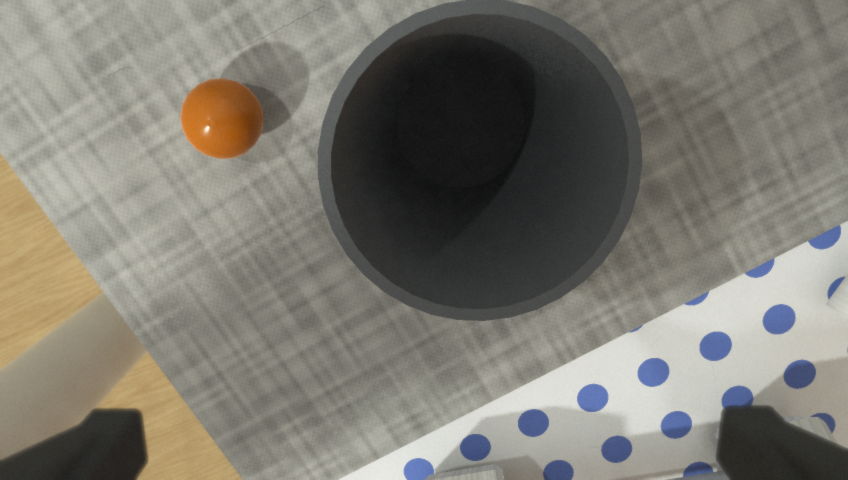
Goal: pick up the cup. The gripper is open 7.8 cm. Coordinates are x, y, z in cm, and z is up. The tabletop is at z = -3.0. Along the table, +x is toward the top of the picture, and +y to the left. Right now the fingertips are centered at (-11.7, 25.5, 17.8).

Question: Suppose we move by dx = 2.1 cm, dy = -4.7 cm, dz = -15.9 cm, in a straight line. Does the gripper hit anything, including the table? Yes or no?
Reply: Yes

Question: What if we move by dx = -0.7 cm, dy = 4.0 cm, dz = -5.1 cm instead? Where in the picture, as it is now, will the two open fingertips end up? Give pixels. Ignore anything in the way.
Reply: (53, 335) and (424, 333)

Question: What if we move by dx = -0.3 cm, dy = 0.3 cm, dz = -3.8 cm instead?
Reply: (211, 340) and (621, 338)
